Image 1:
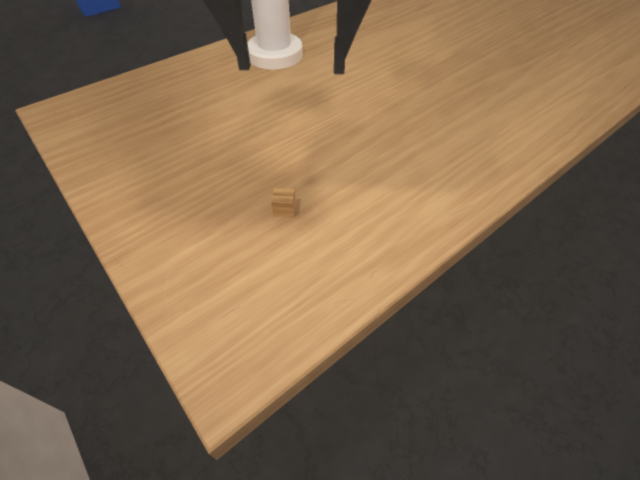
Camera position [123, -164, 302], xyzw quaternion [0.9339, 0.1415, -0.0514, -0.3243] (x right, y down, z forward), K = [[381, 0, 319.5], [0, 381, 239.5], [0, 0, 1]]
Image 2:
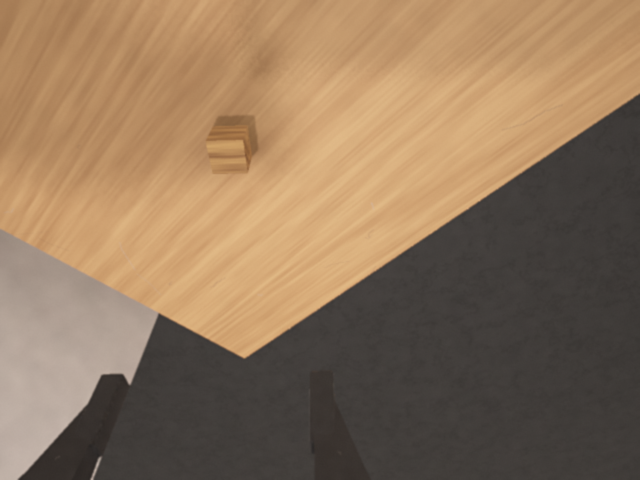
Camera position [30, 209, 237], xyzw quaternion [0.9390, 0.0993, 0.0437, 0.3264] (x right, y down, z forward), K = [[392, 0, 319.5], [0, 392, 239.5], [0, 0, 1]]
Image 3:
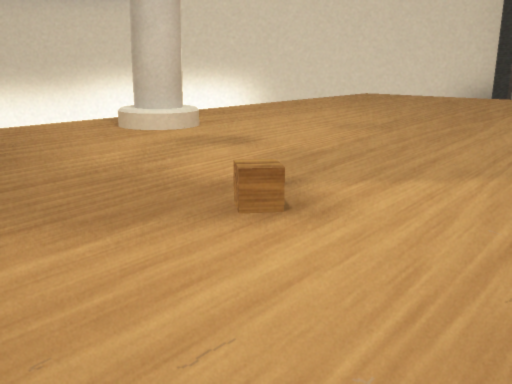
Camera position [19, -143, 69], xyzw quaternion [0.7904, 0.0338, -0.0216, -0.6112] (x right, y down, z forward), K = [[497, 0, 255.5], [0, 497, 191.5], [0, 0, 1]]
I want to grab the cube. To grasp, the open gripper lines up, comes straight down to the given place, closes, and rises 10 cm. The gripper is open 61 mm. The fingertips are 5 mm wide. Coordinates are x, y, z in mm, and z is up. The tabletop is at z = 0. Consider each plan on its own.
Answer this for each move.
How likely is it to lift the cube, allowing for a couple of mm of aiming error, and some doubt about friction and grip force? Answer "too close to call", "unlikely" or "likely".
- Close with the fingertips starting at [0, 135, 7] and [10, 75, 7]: likely
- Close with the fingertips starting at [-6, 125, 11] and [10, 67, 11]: likely
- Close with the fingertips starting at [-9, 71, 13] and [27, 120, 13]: too close to call
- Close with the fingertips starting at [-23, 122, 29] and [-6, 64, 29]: unlikely
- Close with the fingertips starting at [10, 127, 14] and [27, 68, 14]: unlikely
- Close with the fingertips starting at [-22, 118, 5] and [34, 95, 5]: unlikely
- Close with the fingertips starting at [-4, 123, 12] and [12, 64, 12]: likely
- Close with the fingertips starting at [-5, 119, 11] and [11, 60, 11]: likely
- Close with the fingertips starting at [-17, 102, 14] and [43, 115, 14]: unlikely
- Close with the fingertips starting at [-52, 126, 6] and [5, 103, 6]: unlikely
